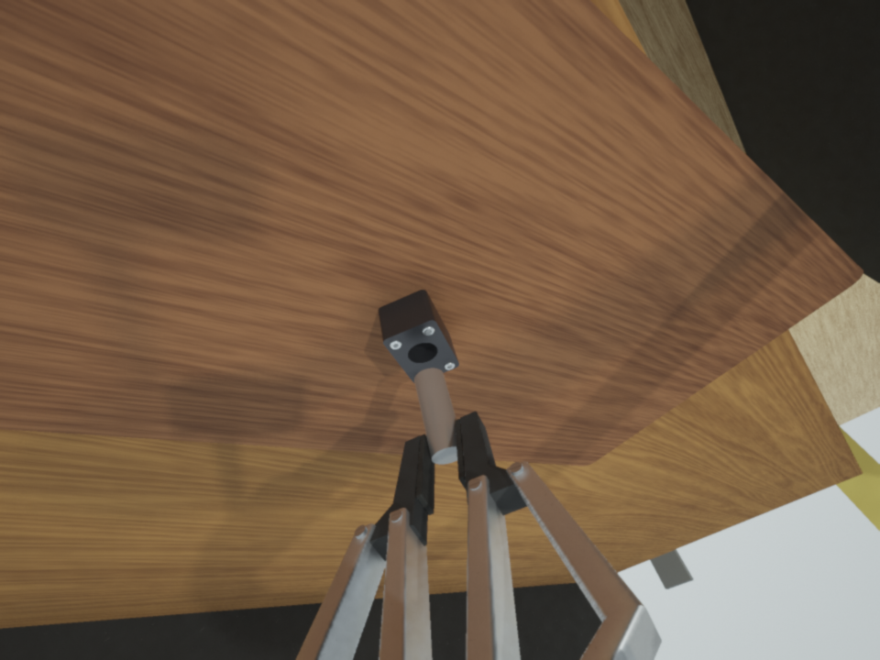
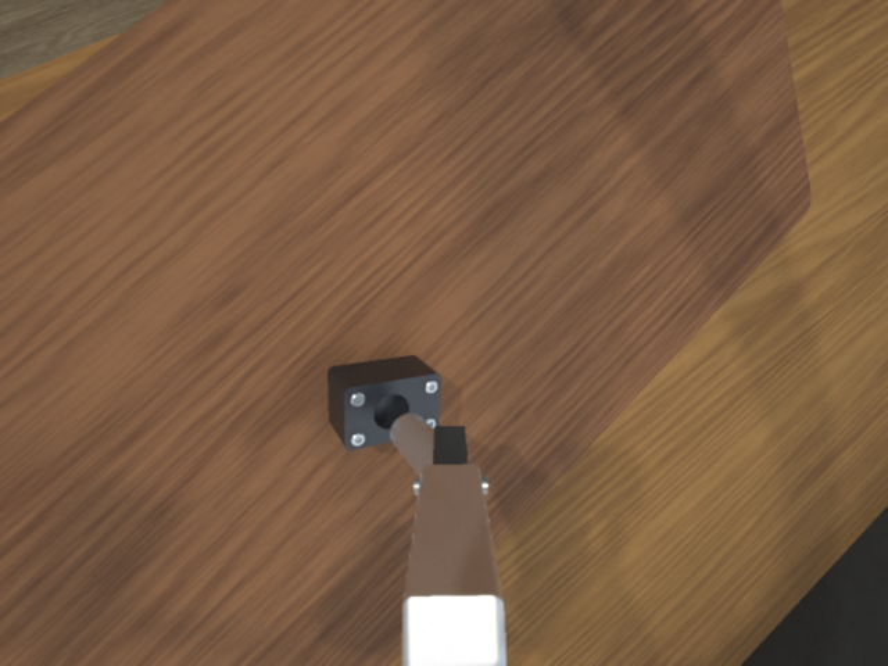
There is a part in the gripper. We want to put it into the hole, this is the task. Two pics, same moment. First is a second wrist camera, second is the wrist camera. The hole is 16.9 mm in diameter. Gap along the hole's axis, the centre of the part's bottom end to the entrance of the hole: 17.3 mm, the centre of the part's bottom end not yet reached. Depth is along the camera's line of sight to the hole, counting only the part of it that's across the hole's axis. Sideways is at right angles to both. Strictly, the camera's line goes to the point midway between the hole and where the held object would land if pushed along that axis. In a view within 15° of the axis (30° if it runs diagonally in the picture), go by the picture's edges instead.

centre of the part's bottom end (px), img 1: (428, 377)
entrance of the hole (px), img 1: (422, 353)
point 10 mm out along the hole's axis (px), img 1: (426, 367)
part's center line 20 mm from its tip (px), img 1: (437, 410)
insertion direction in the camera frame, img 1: [-0.22, -0.70, 0.68]
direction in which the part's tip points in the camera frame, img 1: [-0.22, -0.70, 0.68]
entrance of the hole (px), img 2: (391, 412)
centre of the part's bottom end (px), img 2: (407, 430)
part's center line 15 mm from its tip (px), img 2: (423, 448)
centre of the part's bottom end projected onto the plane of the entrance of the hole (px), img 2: (391, 412)
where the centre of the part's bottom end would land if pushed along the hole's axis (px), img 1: (422, 352)
